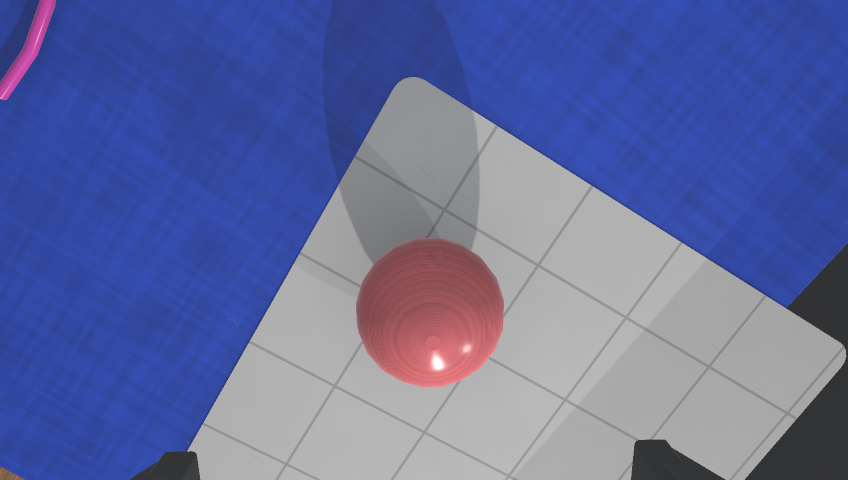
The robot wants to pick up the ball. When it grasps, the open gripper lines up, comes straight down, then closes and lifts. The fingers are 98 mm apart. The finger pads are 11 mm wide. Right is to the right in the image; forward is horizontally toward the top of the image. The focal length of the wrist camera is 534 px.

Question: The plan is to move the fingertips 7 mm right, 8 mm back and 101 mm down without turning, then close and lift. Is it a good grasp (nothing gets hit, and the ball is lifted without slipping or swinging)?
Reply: Yes.
